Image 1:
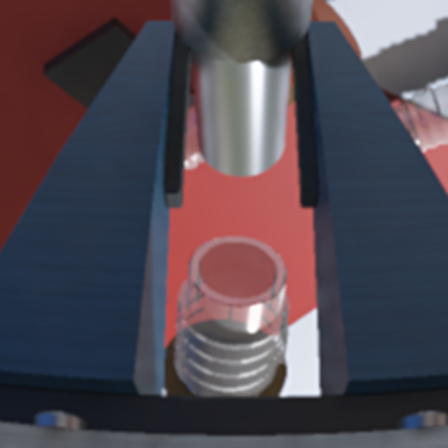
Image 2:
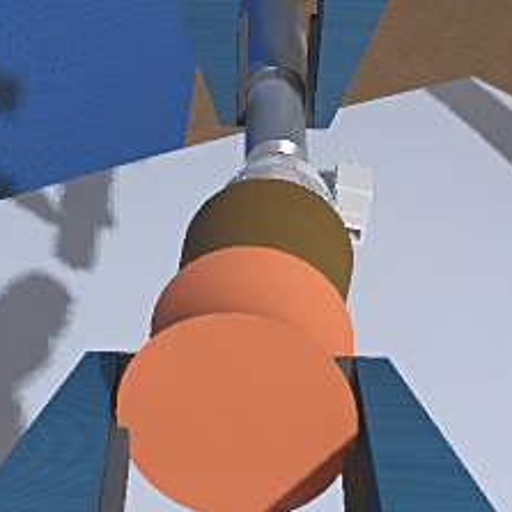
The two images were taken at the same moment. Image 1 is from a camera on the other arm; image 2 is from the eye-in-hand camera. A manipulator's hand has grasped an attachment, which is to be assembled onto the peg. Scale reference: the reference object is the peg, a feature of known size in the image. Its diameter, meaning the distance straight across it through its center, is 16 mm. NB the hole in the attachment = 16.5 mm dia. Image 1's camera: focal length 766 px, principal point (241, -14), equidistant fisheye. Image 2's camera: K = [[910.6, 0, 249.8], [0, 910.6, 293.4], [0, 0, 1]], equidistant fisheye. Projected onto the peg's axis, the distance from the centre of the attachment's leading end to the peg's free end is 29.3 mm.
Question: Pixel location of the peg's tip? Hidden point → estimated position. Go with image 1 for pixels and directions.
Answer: (241, 145)
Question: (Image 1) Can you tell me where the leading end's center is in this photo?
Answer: (238, 269)
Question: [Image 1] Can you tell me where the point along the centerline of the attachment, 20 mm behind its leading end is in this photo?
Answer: (230, 327)
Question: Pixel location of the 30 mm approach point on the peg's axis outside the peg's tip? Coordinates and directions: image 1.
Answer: (241, 221)
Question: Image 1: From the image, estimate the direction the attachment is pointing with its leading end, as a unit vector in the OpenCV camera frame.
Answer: [0.09, -0.89, -0.44]
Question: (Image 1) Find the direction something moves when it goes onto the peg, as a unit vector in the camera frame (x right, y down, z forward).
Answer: [0.00, -0.72, -0.70]
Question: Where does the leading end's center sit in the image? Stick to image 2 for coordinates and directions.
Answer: (279, 201)
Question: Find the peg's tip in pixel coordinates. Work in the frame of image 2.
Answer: (277, 171)
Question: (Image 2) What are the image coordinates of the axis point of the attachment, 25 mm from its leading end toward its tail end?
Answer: (271, 240)
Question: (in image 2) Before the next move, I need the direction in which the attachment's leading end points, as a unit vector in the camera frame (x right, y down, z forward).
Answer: [0.09, -0.39, 0.92]
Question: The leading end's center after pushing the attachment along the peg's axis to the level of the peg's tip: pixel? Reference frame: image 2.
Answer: (276, 129)
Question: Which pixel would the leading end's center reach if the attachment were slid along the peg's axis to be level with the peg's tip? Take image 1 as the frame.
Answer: (237, 201)
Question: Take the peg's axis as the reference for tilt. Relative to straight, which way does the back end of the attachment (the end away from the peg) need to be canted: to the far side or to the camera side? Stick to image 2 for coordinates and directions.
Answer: Far side
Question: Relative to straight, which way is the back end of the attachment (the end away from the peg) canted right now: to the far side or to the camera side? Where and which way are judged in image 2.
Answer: Camera side
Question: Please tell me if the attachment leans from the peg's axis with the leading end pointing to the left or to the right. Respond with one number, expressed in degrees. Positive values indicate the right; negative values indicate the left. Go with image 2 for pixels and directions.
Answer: 3.9
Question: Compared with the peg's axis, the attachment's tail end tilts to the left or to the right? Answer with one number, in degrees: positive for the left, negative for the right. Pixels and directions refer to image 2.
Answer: 3.9
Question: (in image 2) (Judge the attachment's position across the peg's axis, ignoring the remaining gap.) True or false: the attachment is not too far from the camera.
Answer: True
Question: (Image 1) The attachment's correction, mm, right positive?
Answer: 1 mm
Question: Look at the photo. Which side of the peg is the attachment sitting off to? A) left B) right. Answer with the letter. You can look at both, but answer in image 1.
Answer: A
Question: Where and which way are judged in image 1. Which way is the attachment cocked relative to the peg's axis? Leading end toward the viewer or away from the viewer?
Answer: Away
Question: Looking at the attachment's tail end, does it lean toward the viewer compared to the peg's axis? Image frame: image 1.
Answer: Yes
